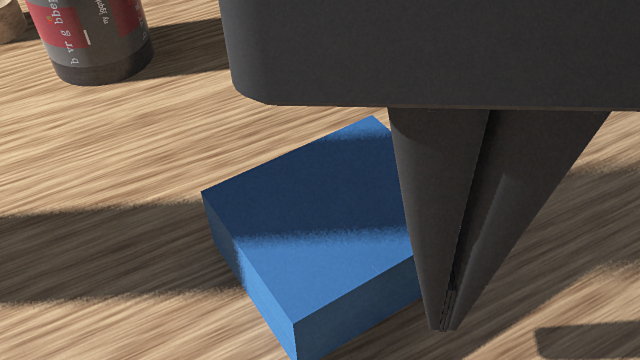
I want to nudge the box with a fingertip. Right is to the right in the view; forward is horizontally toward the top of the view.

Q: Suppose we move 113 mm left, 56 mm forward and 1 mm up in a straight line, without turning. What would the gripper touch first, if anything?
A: The box
